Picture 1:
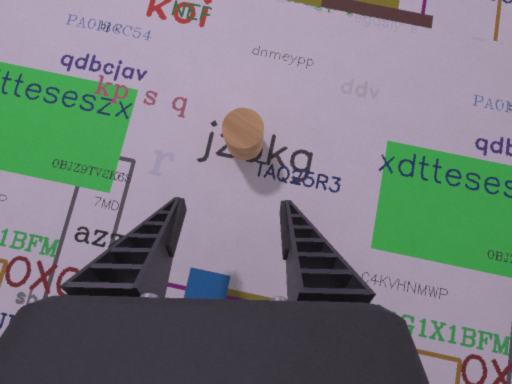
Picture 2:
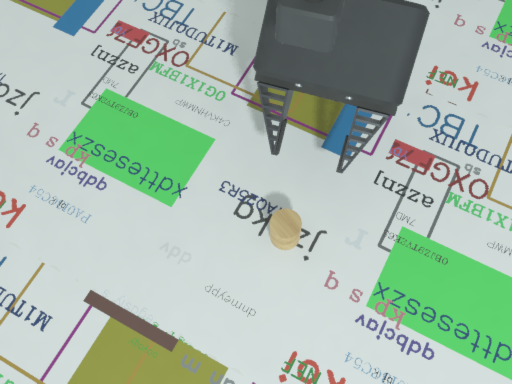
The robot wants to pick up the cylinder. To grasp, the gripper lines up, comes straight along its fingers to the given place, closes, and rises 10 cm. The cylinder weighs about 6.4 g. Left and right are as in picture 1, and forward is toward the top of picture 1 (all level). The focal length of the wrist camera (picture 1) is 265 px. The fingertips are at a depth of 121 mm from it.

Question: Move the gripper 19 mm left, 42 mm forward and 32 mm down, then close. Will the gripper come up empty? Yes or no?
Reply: Yes

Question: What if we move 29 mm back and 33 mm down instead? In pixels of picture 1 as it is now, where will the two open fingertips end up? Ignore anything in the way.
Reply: (199, 259) and (275, 261)

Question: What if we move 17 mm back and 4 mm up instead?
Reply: (182, 242) and (281, 244)

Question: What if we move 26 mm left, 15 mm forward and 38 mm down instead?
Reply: (159, 182) and (231, 184)

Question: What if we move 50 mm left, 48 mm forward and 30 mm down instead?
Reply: (115, 125) and (188, 127)
